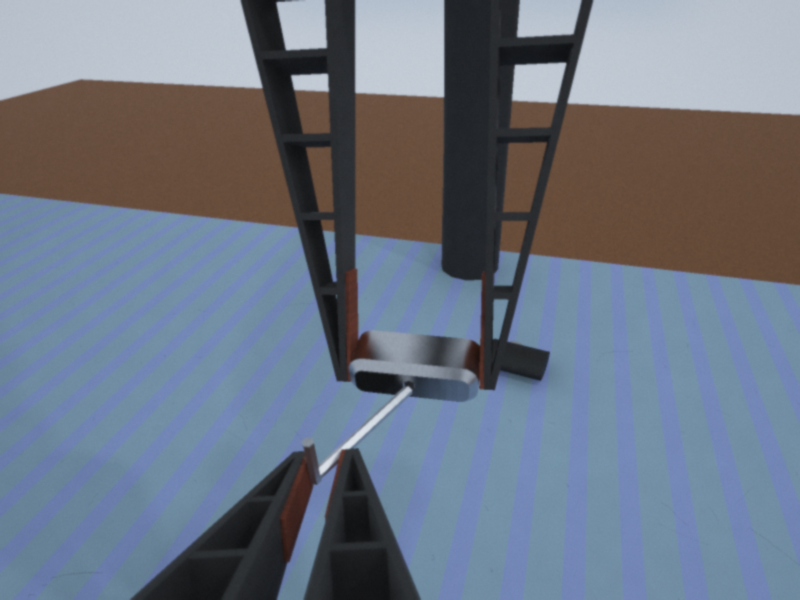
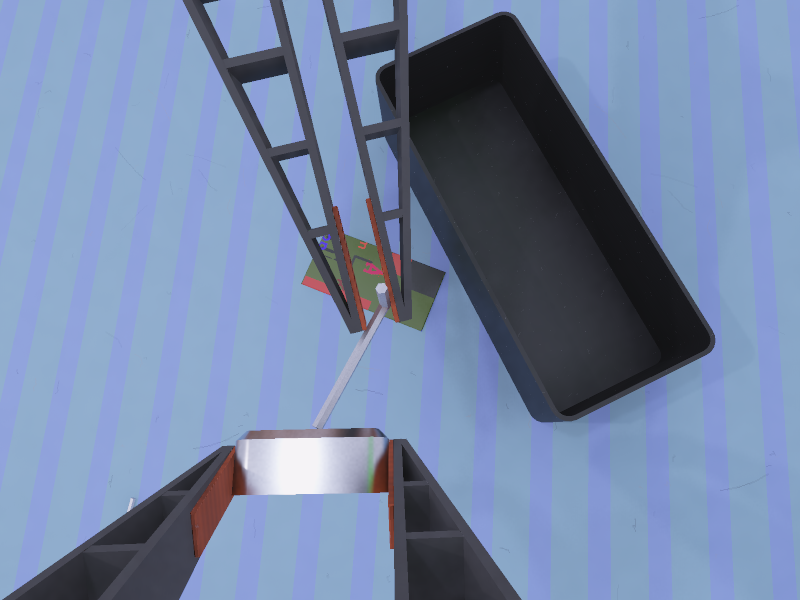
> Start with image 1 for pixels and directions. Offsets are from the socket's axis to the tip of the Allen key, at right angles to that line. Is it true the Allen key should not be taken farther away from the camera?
Yes

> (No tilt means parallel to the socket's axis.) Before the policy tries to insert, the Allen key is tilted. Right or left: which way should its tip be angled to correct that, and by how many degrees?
Left, 28 degrees

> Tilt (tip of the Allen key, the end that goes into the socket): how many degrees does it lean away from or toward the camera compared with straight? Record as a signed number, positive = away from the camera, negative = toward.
-5°
